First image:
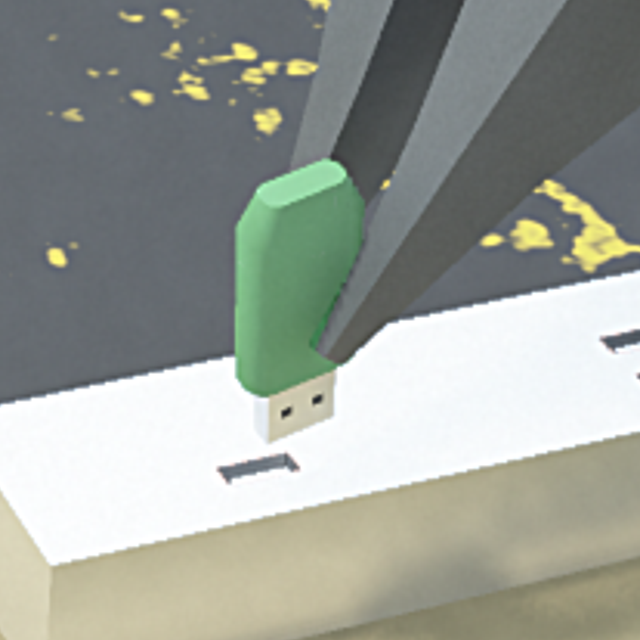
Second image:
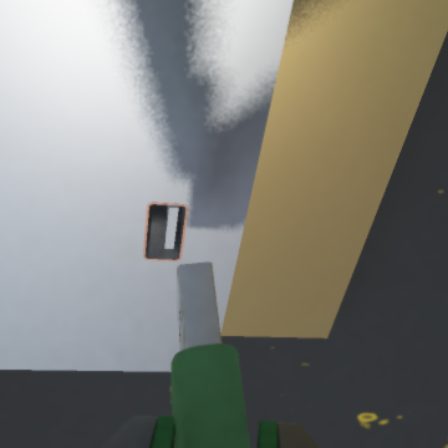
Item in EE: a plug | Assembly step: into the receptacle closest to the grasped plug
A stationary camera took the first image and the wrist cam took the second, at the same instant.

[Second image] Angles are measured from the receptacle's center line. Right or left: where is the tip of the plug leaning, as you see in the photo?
left

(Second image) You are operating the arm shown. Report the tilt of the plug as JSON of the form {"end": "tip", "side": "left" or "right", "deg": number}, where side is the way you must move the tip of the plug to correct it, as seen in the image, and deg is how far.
{"end": "tip", "side": "right", "deg": 7}

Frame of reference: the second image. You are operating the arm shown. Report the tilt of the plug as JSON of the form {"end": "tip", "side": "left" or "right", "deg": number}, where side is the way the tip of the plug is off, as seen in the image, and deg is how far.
{"end": "tip", "side": "left", "deg": 7}

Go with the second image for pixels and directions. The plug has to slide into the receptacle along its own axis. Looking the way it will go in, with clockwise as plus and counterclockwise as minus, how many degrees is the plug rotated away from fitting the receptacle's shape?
-4°

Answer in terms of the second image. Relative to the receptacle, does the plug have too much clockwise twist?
No.

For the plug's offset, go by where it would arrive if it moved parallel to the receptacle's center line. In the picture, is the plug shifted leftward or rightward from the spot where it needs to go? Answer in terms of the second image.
It's shifted rightward.

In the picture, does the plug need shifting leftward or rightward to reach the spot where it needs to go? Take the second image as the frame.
It needs shifting leftward.

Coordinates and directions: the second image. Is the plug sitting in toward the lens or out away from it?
in

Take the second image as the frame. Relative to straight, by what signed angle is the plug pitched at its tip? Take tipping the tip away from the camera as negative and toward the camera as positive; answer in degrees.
+10°
